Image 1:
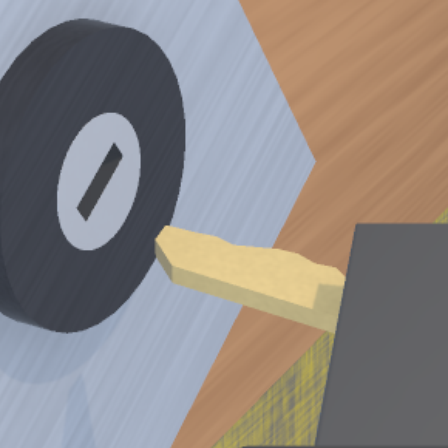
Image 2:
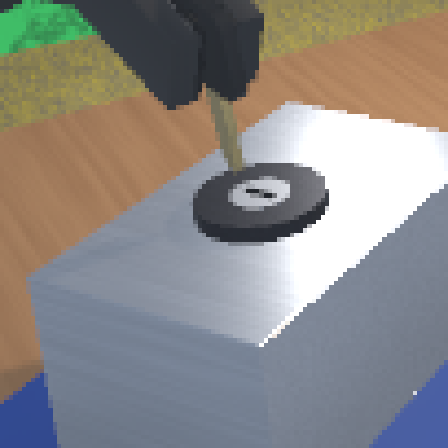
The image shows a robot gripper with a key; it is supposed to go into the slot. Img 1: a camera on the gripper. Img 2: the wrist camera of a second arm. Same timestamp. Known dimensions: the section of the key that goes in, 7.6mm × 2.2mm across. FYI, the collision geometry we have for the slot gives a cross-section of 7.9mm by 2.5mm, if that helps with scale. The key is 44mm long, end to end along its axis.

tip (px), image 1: [160, 240]
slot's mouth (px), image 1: [99, 181]
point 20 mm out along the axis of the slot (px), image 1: [281, 228]
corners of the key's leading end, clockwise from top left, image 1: [165, 225], [166, 242], [155, 256], [155, 239]
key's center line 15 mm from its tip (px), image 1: [306, 285]
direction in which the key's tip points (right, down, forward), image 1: [-0.95, -0.29, 0.10]
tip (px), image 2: [237, 167]
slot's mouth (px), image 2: [260, 193]
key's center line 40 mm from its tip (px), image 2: [199, 14]
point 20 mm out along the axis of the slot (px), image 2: [250, 111]
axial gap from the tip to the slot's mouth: 7 mm
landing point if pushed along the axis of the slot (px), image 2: [241, 196]
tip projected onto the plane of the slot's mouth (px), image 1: [97, 224]
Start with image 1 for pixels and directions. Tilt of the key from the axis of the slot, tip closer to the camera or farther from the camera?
closer
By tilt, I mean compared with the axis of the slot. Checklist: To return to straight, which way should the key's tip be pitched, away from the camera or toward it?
The tip should be pitched 11° away from the camera.
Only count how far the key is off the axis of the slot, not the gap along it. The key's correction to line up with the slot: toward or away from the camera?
Toward
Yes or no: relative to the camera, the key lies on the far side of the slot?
Yes
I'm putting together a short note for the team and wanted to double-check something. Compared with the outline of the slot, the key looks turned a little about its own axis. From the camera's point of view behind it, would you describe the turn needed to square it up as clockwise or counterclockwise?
Counterclockwise
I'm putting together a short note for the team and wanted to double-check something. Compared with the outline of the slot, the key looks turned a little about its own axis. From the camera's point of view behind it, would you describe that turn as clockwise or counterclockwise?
Clockwise
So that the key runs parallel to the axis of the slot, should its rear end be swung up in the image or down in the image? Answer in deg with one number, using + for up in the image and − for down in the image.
3
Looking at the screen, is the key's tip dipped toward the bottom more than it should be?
No
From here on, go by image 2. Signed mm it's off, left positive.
4 mm
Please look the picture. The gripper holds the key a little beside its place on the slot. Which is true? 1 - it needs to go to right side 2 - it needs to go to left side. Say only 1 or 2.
1
